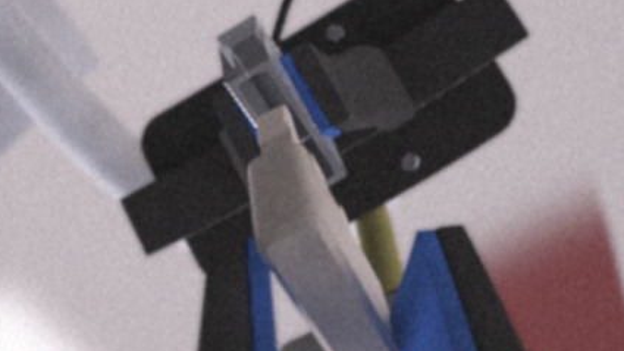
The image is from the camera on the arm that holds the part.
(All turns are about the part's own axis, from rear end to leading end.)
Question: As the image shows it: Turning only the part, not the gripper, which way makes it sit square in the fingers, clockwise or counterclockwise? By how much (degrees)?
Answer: 29° clockwise
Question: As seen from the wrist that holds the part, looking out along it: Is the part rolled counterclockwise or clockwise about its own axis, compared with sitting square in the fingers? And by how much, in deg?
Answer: 29° counterclockwise
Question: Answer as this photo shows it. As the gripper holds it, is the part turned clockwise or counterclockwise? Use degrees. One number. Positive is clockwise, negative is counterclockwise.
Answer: -29
